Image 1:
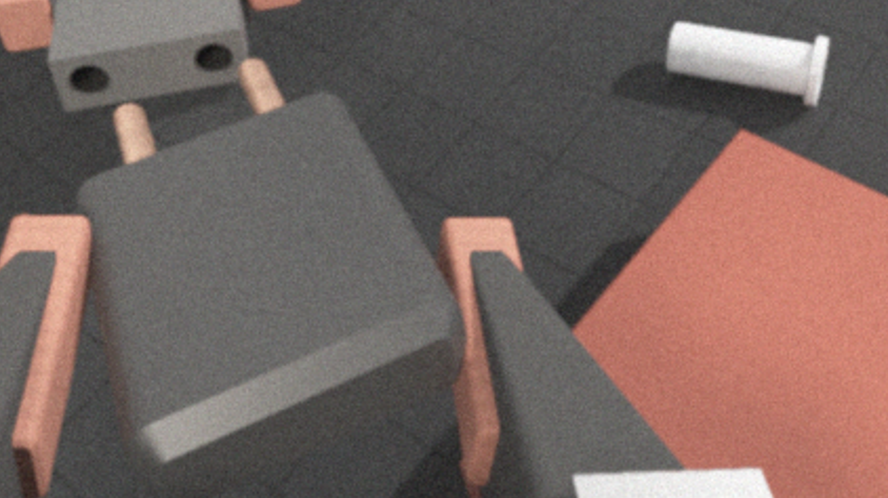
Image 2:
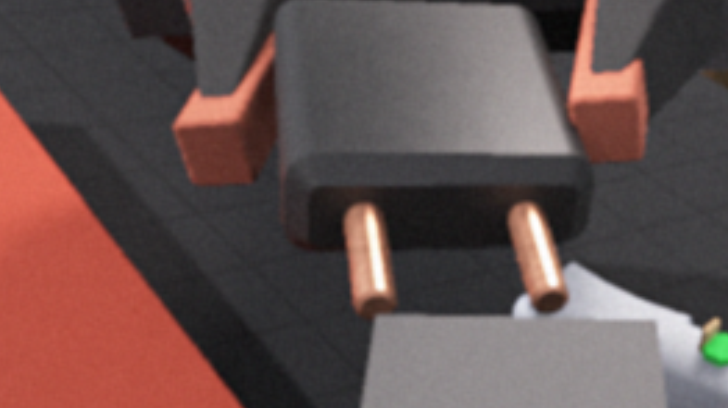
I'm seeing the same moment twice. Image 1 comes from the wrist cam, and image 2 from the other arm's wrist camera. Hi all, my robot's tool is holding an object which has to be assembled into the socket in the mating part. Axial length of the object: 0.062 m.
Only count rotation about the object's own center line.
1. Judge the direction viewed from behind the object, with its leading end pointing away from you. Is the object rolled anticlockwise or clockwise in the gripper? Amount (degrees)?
15° anticlockwise
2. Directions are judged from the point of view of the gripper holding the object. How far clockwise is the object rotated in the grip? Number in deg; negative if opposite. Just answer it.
-15
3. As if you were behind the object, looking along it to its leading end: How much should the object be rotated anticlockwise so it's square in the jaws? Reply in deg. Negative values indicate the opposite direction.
-15
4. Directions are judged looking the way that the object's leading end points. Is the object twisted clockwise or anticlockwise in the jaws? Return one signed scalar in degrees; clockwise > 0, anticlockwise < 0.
-15
